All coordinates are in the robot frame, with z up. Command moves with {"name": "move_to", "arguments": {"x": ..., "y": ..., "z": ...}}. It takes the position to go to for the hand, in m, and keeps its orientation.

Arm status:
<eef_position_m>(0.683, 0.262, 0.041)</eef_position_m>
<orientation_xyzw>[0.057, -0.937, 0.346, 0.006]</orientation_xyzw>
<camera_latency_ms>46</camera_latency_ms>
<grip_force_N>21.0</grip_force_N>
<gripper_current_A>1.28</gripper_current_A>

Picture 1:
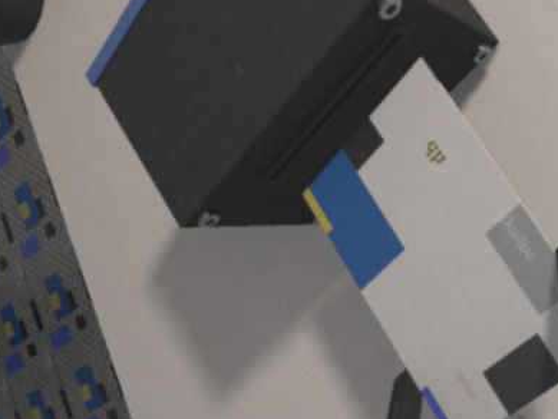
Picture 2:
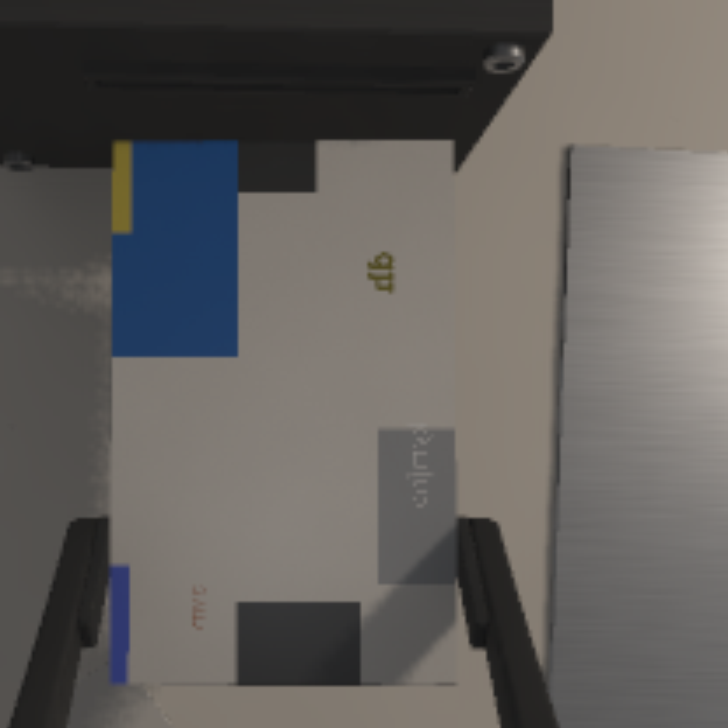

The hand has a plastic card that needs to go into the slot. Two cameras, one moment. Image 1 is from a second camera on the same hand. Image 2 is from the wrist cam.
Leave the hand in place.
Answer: {"name": "move_to", "arguments": {"x": 0.683, "y": 0.262, "z": 0.041}}
